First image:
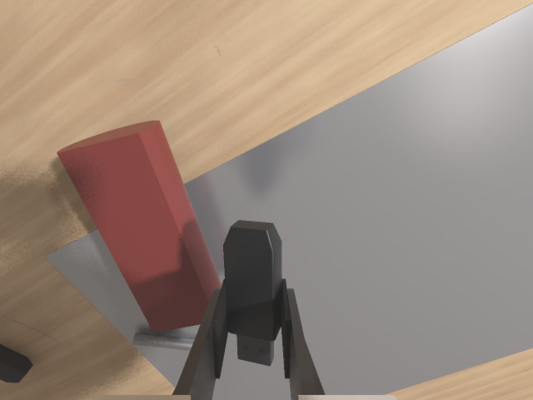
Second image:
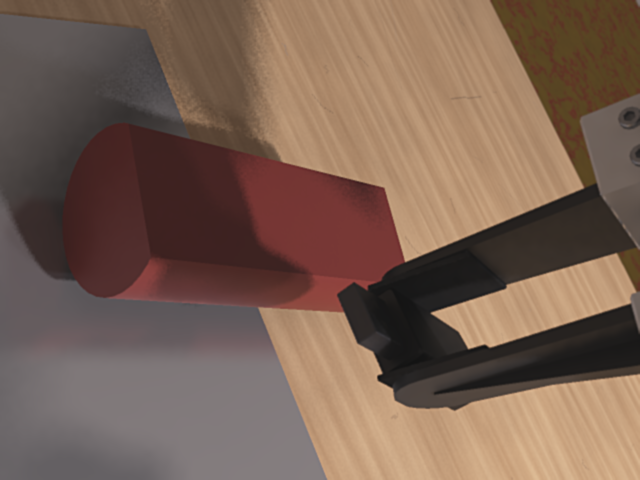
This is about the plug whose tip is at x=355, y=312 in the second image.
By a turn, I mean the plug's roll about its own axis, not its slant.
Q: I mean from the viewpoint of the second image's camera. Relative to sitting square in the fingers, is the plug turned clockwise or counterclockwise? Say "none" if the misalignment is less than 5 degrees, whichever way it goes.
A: counterclockwise

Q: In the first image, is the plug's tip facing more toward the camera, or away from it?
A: away

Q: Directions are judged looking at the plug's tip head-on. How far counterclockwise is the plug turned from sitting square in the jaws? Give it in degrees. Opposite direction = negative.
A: 17

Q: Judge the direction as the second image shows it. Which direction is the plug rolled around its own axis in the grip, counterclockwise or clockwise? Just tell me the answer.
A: counterclockwise
